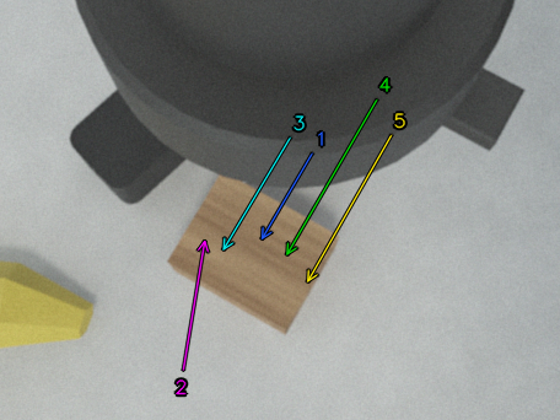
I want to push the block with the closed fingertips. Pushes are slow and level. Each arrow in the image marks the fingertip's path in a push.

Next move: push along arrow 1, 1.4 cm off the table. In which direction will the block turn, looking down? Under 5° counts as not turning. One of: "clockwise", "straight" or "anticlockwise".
straight

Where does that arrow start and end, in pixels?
From (312, 153) to (262, 238)
